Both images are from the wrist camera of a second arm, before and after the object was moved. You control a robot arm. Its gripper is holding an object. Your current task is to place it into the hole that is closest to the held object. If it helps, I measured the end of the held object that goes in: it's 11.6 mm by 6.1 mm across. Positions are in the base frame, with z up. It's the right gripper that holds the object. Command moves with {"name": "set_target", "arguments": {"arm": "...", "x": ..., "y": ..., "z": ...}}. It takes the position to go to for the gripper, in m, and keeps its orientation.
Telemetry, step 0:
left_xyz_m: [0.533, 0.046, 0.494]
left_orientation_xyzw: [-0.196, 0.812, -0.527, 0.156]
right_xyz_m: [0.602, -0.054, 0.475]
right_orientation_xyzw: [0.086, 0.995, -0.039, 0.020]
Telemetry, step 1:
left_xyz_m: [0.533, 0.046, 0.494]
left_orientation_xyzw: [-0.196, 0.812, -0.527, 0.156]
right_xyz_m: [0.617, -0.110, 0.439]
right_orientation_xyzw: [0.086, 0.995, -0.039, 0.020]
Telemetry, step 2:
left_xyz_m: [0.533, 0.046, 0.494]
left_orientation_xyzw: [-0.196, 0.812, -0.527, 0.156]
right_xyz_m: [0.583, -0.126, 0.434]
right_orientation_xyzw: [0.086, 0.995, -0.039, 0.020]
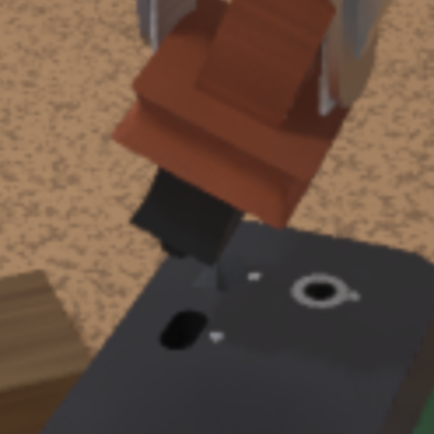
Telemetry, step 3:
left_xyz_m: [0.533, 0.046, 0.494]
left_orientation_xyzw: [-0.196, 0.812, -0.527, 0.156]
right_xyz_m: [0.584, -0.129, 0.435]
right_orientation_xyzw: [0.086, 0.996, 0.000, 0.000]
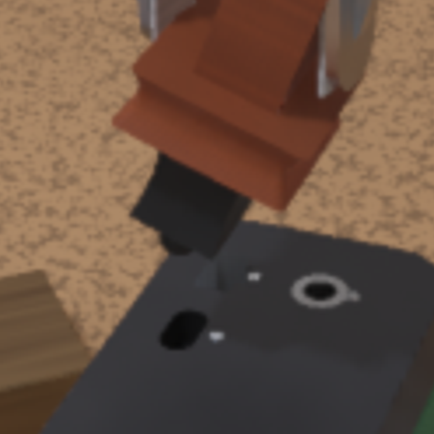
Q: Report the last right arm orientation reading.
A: [0.086, 0.996, 0.000, 0.000]
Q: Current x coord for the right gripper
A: 0.584
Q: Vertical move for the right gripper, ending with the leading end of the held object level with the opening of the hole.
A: {"name": "set_target", "arguments": {"arm": "right", "x": 0.584, "y": -0.129, "z": 0.416}}
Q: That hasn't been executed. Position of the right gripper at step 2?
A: [0.583, -0.126, 0.434]
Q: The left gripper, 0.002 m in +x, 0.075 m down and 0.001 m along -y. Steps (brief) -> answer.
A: Now at [0.533, 0.046, 0.494]
Move by [0.002, -0.001, -0.075]
x: 0.533 + 0.002 = 0.535
y: 0.046 - 0.001 = 0.045
z: 0.494 - 0.075 = 0.419
So: {"name": "set_target", "arguments": {"arm": "left", "x": 0.535, "y": 0.045, "z": 0.419}}
